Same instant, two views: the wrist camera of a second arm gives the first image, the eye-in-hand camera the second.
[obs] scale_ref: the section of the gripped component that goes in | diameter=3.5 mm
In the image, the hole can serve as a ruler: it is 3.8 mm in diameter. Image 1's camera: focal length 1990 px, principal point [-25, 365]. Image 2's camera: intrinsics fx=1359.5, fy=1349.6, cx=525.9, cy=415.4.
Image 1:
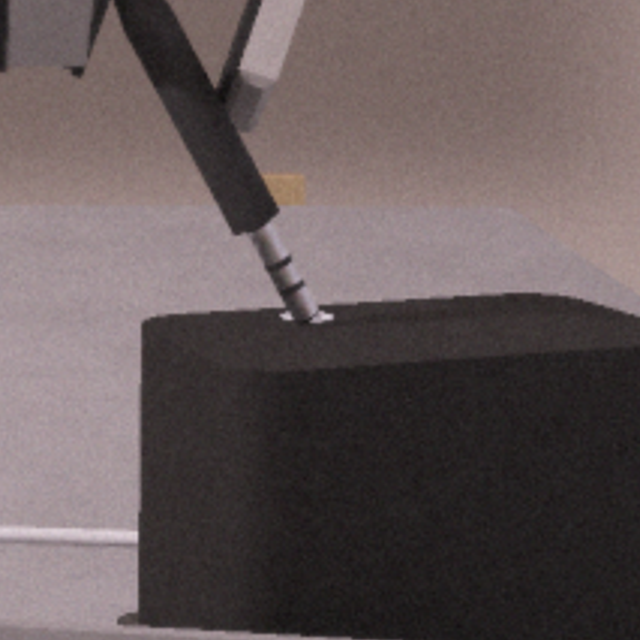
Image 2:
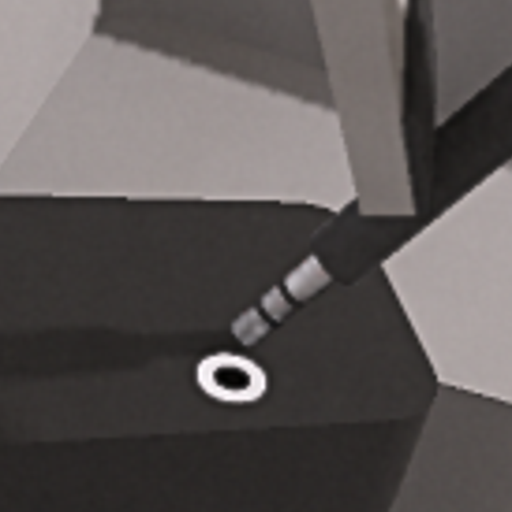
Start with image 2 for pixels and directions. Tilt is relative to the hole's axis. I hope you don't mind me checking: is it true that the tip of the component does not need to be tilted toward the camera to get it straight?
Yes
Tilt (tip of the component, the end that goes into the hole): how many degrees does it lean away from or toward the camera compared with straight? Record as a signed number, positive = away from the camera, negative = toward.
-2°
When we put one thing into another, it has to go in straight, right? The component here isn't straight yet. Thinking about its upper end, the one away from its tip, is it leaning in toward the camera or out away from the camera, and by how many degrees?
Out away from the camera, 2 degrees.
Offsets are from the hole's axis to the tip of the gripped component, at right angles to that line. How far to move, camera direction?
5.9 mm toward the camera.
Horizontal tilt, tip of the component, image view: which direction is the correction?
Right
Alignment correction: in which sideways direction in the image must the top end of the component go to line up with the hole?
Left
